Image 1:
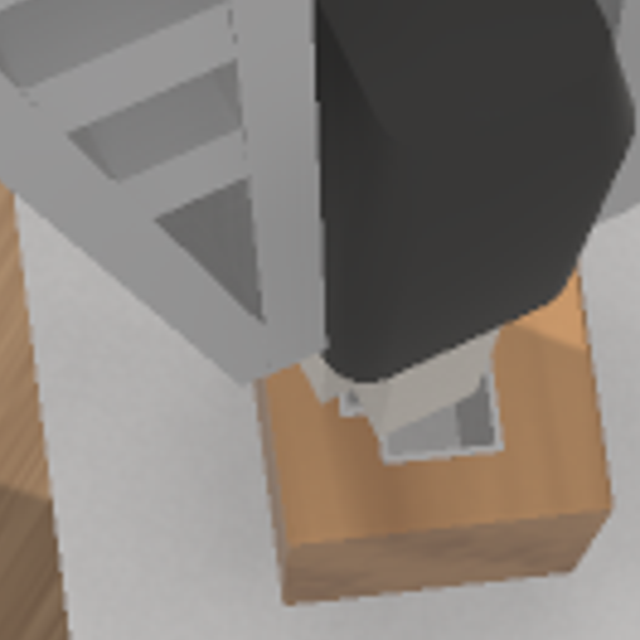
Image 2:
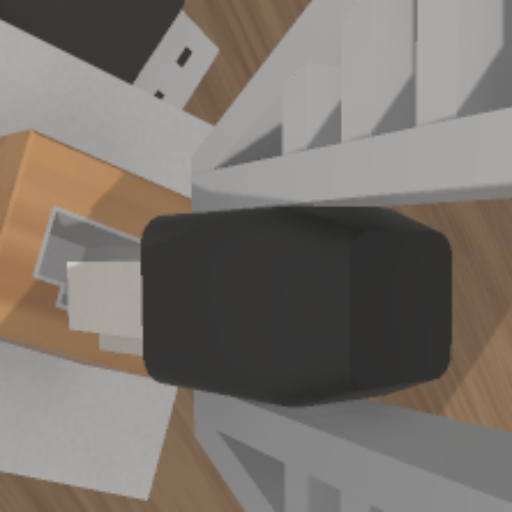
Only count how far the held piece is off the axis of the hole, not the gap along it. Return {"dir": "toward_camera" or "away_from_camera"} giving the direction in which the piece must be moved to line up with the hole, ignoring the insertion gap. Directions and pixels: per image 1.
{"dir": "away_from_camera"}

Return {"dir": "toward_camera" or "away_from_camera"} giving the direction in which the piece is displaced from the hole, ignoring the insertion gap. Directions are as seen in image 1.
{"dir": "toward_camera"}

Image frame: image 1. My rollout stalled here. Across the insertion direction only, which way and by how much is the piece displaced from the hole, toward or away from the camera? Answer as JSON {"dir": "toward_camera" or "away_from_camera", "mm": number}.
{"dir": "toward_camera", "mm": 1.3}

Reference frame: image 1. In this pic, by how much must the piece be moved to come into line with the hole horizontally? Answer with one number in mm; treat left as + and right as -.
-3.2 mm

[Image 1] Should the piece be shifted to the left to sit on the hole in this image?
No

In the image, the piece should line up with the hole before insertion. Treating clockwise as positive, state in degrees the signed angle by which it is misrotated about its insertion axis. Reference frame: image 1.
-19°
